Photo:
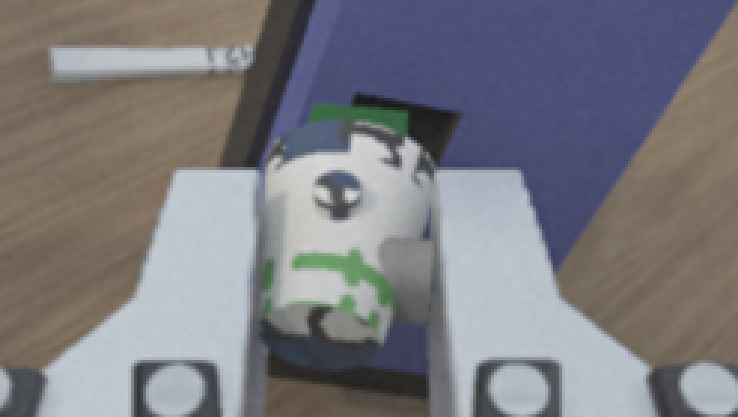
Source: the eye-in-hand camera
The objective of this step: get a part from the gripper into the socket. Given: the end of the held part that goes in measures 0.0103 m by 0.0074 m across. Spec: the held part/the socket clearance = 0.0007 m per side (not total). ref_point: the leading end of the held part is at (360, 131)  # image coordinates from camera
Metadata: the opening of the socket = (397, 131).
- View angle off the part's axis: 42.4 degrees
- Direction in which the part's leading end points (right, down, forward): [0.13, -0.59, 0.80]
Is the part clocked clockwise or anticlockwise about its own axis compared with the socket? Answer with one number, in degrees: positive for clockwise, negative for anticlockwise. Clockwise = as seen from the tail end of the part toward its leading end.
-15.6
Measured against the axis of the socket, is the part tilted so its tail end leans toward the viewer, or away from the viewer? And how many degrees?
5.8 degrees toward
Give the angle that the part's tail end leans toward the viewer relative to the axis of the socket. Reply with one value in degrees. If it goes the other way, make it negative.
5.8
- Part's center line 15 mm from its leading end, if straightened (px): (361, 240)
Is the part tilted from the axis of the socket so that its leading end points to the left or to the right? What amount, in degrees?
8.0 degrees right
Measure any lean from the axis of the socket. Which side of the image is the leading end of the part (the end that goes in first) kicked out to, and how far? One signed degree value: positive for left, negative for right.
-8.0°
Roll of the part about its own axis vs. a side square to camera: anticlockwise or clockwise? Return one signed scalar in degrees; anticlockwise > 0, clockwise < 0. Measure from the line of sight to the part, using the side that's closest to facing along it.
7.6
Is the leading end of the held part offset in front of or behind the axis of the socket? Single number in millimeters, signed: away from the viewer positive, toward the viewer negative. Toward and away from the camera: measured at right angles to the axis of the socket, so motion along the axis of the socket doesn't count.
-3.6
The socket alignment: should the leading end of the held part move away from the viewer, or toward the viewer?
Away
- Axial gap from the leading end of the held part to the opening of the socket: 3.2 mm
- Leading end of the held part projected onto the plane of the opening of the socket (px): (360, 110)
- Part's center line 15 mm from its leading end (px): (340, 230)
